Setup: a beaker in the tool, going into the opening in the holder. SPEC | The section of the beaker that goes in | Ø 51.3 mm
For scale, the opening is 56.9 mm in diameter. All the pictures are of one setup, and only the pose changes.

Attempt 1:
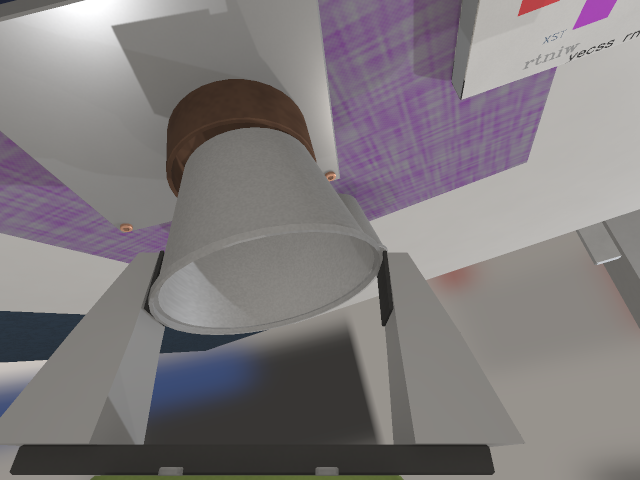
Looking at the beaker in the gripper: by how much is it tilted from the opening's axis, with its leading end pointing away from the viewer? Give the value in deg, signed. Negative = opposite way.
-1
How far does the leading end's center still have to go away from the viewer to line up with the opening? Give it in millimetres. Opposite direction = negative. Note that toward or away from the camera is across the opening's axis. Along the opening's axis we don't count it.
3
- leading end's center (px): (251, 177)
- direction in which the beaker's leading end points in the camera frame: [-0.25, -0.84, 0.49]

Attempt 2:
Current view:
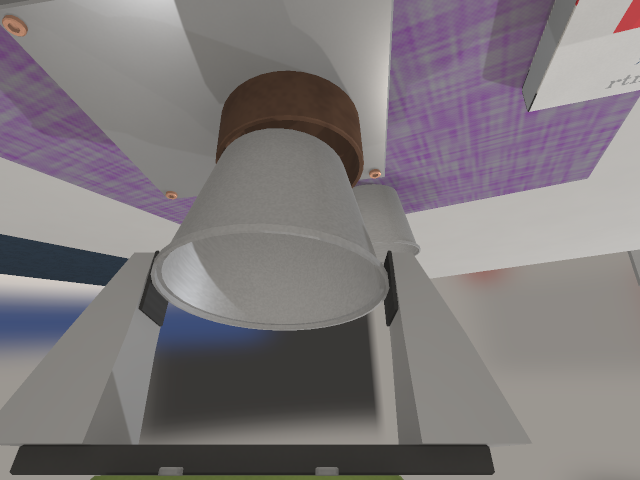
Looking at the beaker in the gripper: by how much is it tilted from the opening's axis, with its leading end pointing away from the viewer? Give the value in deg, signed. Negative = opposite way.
6
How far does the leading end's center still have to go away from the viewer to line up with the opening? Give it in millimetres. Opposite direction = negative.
0
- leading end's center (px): (283, 178)
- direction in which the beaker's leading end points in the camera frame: [0.00, -0.84, 0.54]

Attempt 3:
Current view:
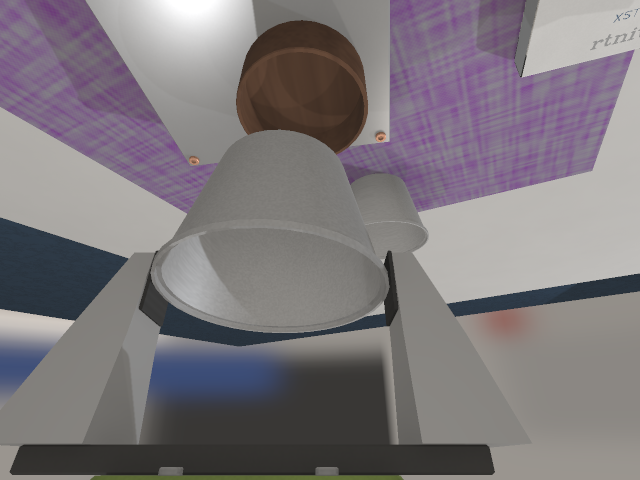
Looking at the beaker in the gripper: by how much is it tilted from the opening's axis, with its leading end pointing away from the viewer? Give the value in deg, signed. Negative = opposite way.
0
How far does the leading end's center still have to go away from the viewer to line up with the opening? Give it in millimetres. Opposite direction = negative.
-6
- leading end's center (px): (283, 180)
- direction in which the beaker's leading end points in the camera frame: [0.00, -0.82, 0.57]

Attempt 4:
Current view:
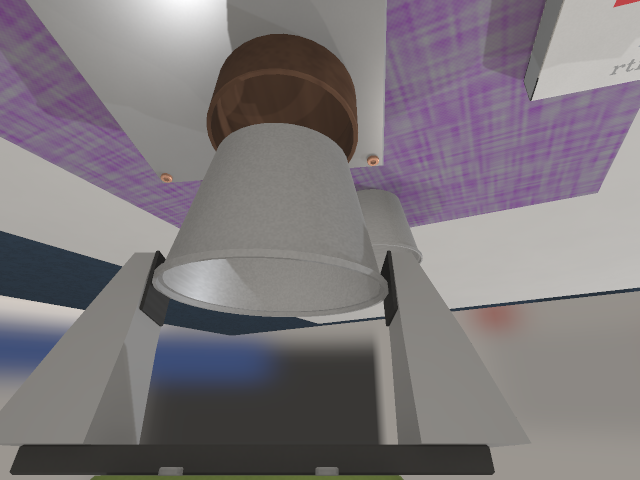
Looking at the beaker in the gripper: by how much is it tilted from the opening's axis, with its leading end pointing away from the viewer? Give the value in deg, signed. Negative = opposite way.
-9
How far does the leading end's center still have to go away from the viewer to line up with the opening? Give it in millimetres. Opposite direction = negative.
-4
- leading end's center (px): (283, 168)
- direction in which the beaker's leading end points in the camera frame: [0.01, -0.92, 0.40]

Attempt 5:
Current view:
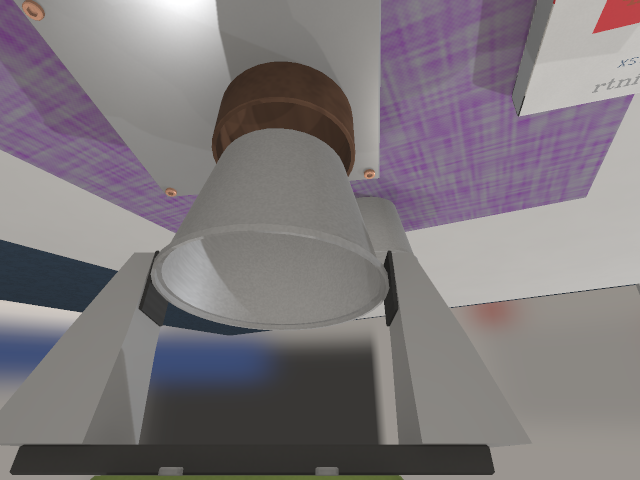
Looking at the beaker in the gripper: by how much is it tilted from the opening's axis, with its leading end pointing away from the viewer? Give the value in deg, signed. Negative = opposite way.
0
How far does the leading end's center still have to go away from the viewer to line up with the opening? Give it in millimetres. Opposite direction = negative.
0
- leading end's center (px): (283, 178)
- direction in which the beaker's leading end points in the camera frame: [0.00, -0.84, 0.54]

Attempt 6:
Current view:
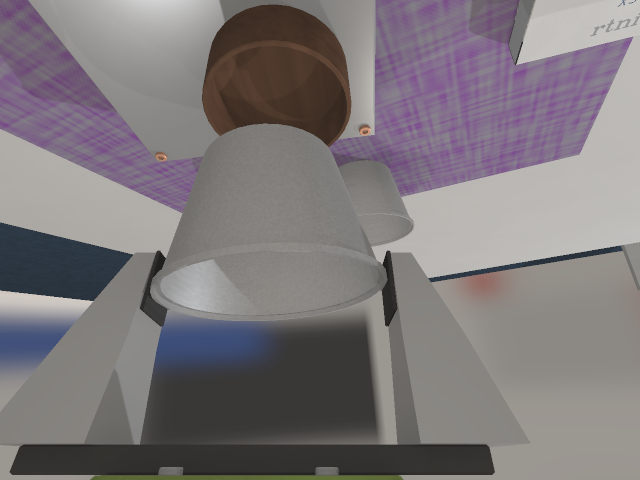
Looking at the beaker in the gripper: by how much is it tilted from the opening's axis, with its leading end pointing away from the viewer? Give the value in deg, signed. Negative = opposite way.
-4
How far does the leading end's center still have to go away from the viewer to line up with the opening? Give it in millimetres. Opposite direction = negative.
-8
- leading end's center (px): (270, 170)
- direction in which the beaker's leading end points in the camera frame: [-0.09, -0.90, 0.43]

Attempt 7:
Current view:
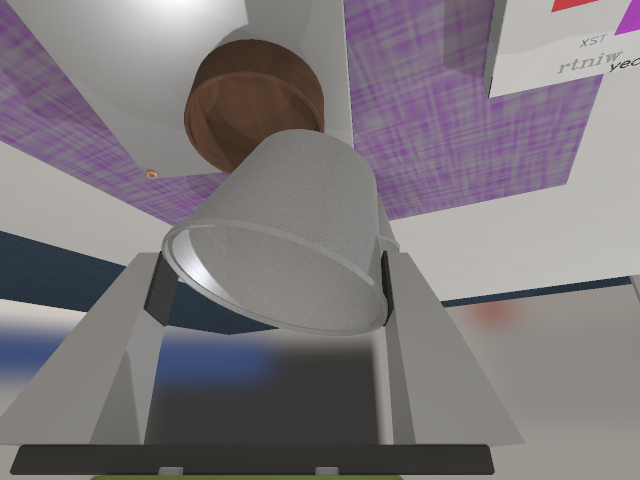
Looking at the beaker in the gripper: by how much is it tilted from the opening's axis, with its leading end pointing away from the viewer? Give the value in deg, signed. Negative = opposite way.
-3
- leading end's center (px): (313, 180)
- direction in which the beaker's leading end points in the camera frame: [0.25, -0.82, 0.52]

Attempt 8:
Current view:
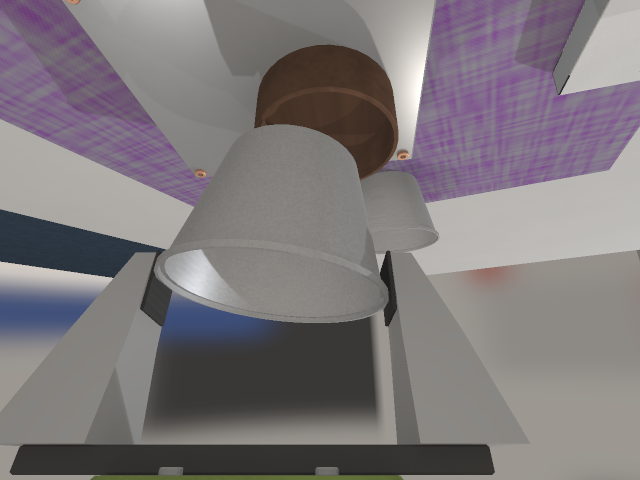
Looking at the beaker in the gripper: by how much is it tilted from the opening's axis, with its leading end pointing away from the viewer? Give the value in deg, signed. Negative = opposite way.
0
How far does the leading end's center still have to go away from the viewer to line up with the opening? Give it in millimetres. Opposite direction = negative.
1
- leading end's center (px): (293, 171)
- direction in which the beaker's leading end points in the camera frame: [0.09, -0.89, 0.45]
